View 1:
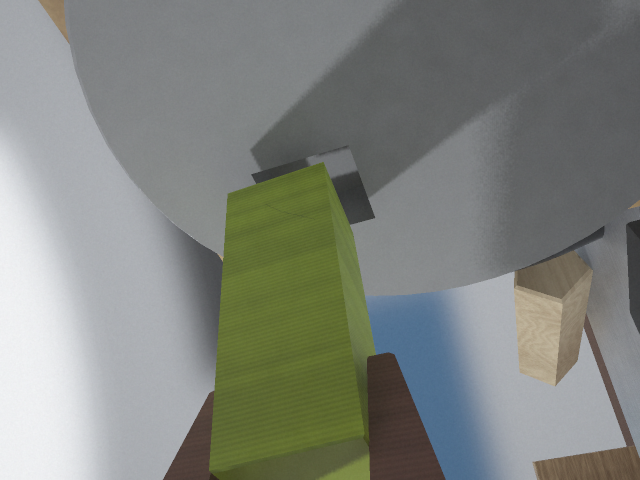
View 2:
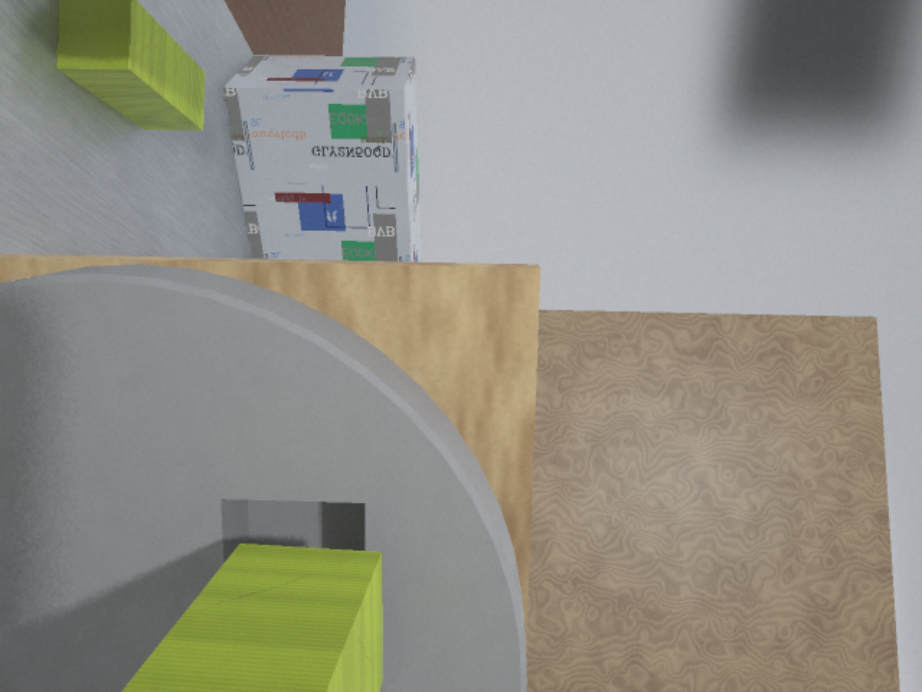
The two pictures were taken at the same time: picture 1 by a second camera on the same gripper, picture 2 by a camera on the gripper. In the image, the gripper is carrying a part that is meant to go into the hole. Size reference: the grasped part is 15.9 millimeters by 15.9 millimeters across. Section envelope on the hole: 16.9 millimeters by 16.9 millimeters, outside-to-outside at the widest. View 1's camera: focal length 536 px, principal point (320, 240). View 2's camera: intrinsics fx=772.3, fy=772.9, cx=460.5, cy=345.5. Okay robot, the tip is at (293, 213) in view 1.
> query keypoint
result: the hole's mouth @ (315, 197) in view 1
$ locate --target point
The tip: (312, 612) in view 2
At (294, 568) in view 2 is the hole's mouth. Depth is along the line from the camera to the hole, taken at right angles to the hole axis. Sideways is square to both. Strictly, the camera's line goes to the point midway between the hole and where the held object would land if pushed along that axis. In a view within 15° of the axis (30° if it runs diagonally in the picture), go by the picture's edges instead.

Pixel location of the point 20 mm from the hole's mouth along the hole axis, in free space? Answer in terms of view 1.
(319, 285)

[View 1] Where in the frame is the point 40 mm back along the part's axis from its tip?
(309, 448)

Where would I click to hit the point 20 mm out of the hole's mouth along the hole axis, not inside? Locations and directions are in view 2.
(242, 671)

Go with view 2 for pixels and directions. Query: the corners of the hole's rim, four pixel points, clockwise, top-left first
(220, 499), (365, 503), (366, 634), (227, 630)

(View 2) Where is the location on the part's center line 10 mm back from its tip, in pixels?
(284, 666)

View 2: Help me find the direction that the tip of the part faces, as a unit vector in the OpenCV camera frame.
[0.09, -0.21, 0.97]

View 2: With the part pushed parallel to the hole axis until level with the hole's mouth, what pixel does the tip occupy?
(322, 587)

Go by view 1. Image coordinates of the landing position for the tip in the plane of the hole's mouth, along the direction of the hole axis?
(293, 192)

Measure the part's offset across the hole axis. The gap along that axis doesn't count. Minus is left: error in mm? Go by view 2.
4.0 mm

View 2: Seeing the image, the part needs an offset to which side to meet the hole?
The left

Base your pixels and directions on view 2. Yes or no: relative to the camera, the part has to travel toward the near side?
Yes

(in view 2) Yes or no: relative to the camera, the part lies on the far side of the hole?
Yes

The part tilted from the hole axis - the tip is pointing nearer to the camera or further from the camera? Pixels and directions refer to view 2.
Nearer
